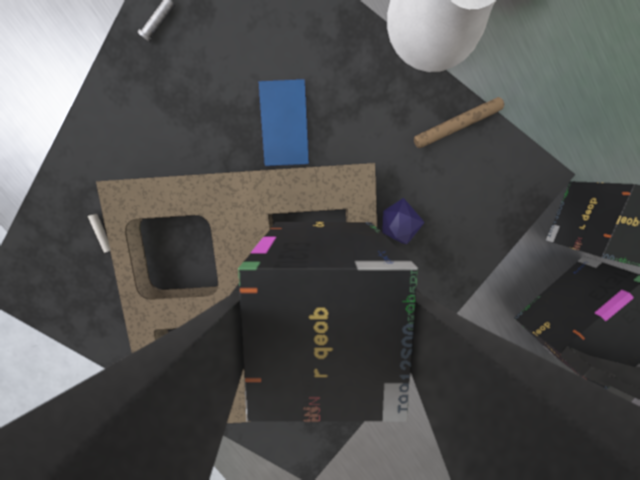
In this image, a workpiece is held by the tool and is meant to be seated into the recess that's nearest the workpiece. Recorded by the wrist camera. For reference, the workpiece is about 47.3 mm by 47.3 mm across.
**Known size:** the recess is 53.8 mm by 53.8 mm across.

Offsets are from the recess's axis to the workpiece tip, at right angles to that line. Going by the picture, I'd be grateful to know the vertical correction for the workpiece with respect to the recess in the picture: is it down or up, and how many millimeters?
Down, 4.7 mm

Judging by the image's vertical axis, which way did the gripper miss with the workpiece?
Up

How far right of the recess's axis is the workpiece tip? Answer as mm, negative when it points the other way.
7.7

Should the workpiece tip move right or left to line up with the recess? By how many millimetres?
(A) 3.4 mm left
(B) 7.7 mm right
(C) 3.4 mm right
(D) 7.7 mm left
D

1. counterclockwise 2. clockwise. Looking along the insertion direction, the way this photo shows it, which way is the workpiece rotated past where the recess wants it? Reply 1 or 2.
2

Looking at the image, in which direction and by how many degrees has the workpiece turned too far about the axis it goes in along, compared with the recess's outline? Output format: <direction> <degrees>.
clockwise 4

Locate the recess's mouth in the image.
[310, 249]

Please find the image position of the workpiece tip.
[323, 267]

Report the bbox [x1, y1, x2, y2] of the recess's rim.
[267, 208, 351, 289]

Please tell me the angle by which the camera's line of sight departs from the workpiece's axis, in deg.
18°

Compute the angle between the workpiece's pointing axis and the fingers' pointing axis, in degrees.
1°

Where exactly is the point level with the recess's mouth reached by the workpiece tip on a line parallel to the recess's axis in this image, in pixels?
[321, 243]

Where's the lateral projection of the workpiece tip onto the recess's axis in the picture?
[308, 275]
